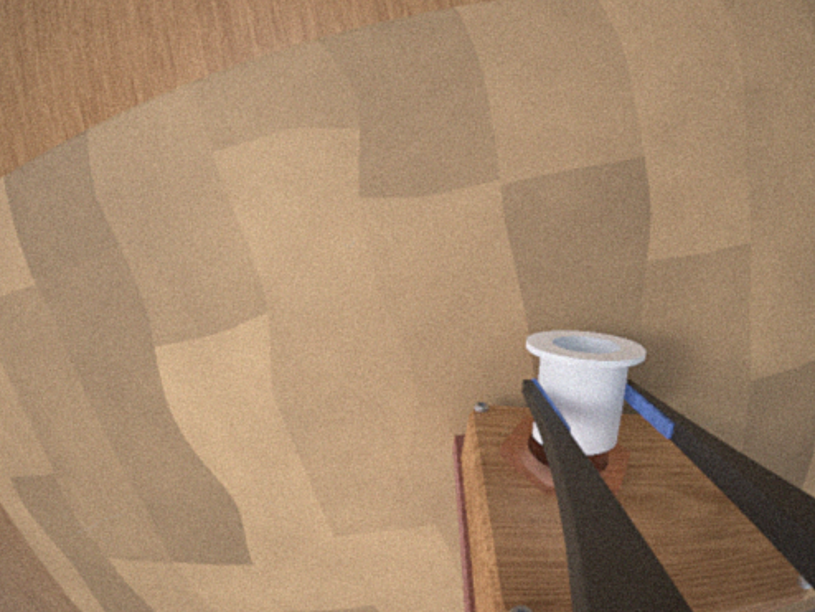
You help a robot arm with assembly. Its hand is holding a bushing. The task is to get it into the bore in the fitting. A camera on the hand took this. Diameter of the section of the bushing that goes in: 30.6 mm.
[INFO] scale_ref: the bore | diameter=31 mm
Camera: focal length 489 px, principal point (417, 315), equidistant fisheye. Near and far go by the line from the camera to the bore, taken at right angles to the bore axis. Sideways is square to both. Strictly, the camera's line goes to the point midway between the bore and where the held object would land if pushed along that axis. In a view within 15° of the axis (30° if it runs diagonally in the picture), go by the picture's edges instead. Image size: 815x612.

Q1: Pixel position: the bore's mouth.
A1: (569, 449)

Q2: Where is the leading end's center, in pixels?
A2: (574, 435)

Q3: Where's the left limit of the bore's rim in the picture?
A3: (528, 437)

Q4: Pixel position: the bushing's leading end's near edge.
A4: (568, 453)

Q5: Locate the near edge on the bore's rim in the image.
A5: (561, 472)

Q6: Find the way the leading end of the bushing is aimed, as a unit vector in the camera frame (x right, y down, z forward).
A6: [-0.03, 0.98, 0.19]

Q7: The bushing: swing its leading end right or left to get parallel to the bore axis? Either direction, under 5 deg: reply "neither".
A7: Left

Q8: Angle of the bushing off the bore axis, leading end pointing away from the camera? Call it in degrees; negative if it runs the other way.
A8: -6

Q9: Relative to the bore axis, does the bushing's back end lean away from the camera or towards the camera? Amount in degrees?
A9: Away, 6 deg

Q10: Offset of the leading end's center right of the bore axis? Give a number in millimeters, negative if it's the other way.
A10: 0.5

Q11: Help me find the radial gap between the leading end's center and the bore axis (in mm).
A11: 2.9 mm
